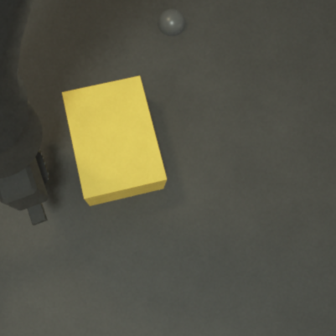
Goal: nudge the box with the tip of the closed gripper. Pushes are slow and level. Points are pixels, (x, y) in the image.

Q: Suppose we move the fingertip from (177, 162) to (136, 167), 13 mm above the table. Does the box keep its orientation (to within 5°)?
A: No.
